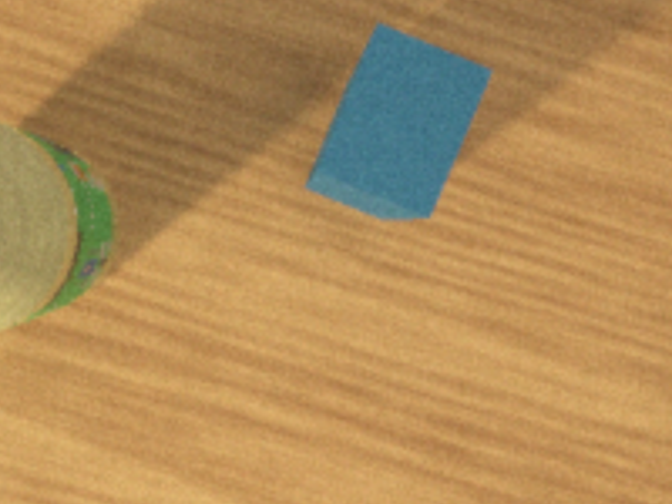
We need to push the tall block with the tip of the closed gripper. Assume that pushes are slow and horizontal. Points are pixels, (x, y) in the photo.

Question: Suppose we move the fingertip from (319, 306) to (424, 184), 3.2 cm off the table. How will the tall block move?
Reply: It slides, and turns counterclockwise by about 30° (seen from above).
